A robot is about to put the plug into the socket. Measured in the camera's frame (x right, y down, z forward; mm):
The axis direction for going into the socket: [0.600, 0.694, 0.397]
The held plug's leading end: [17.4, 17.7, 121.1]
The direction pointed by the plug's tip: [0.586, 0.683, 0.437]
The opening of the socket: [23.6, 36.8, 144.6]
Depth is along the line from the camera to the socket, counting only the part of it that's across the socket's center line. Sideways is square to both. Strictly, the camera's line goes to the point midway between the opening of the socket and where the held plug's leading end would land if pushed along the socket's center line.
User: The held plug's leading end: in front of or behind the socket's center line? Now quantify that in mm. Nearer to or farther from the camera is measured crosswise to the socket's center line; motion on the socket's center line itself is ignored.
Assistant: In front, 14.4 mm
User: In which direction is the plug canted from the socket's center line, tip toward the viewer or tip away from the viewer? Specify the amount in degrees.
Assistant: Away, 2.5 degrees
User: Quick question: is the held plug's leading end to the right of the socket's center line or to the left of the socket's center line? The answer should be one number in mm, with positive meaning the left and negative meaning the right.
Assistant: -7.5
